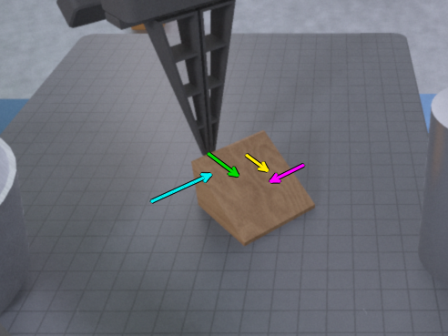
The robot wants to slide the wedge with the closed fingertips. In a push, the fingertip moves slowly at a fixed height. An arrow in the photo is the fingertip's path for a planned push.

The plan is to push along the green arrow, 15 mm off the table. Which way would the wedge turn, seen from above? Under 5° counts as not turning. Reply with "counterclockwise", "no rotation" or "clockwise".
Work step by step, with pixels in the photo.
The push goes from (208, 153) to (237, 175).
In the photo, it goes mostly right.
The center of mass is at (248, 186).
The push's line passes through the center of mass.
Pushing right, through the center of mass, slides it with almost no turn.
Answer: no rotation
